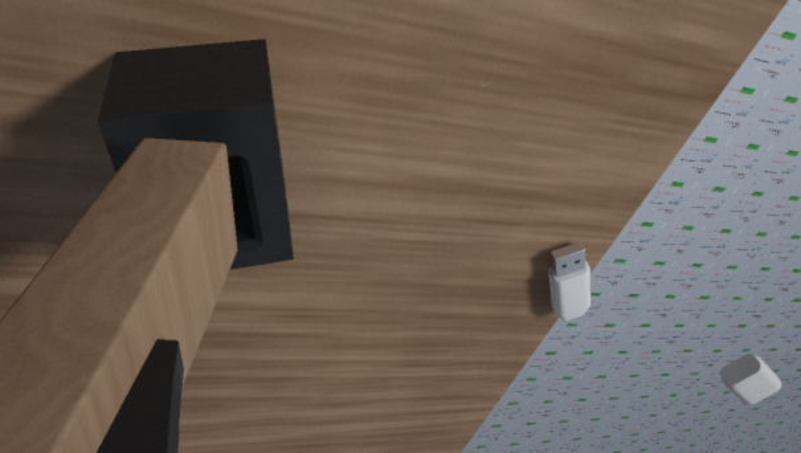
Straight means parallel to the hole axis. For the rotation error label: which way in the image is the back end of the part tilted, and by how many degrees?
Left, 16°

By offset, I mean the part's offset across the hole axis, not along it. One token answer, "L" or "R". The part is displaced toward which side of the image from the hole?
L

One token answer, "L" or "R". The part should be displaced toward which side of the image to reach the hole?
R

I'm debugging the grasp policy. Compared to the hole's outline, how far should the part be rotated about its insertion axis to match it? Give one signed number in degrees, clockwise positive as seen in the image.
-3°

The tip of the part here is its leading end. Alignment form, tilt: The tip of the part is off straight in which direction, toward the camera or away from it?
The tip is off straight by 5° away from the camera.

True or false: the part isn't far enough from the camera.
True

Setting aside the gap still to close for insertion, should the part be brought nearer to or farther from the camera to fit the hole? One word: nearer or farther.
farther

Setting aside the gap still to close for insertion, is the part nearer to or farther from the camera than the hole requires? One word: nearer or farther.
nearer
